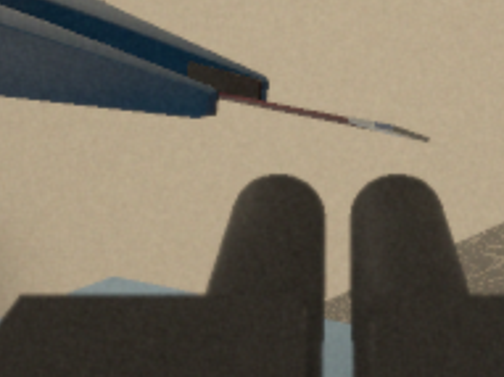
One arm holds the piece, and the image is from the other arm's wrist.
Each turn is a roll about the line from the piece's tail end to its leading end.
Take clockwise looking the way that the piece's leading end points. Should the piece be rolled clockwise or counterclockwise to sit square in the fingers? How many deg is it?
Clockwise, 17°
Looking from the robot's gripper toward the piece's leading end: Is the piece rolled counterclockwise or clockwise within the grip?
Counterclockwise
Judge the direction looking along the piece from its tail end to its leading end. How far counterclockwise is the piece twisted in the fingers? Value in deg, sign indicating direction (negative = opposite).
17
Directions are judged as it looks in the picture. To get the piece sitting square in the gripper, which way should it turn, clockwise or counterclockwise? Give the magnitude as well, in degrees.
Counterclockwise, 17°
